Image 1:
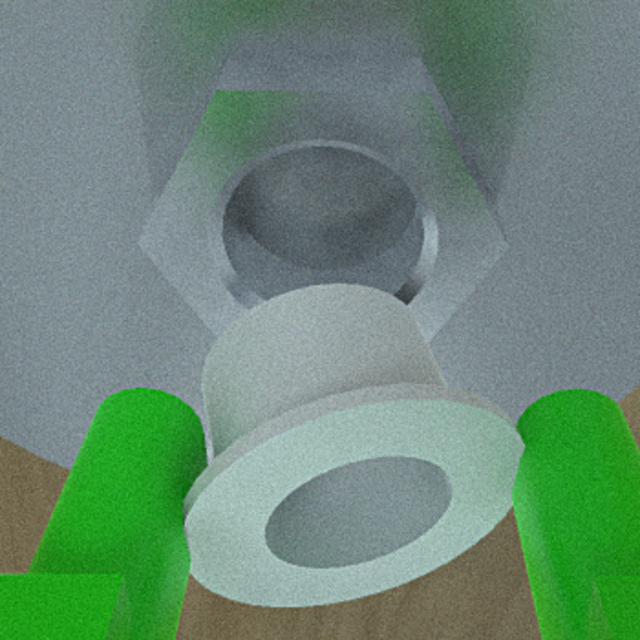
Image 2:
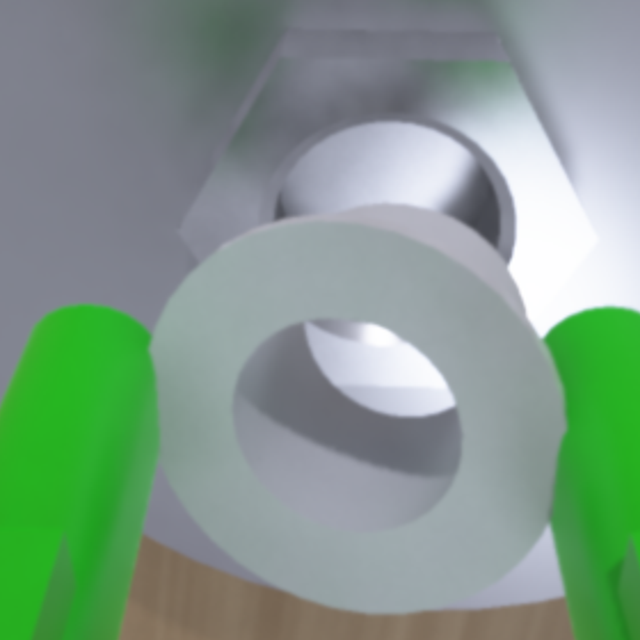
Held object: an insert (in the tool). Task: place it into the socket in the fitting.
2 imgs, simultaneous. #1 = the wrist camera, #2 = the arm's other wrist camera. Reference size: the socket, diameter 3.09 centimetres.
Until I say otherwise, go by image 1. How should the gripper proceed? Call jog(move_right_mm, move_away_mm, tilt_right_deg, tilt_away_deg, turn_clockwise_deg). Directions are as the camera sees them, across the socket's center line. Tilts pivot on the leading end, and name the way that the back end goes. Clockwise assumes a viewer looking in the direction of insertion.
jog(0.1, -1.8, -15, -7, 0)
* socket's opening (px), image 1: (322, 245)
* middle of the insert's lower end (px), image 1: (315, 368)
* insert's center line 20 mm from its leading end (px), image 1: (355, 499)
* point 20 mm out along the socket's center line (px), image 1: (318, 327)
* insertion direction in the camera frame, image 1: [0.01, -0.61, 0.79]
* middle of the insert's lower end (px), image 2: (397, 328)
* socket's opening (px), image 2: (387, 235)
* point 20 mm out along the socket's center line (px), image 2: (392, 314)
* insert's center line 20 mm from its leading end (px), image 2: (350, 416)
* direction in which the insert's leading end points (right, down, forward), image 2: [0.27, -0.30, 0.91]
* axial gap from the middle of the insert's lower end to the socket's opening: 26.0 mm
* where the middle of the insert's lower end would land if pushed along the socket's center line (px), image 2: (389, 223)
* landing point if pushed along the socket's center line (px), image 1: (321, 255)
